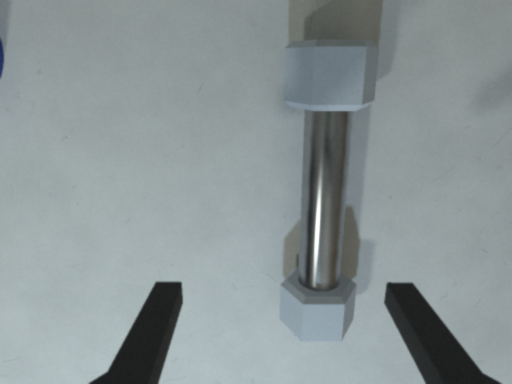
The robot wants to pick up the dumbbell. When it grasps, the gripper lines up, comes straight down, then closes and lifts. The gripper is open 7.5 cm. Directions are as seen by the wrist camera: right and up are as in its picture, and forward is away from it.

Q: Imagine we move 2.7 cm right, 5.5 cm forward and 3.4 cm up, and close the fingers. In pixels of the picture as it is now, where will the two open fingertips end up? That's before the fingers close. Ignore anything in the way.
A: (255, 198) and (401, 198)

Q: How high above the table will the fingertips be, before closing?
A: 3.0 cm

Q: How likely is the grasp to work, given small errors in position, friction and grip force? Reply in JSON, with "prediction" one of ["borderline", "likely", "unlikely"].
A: {"prediction": "unlikely"}
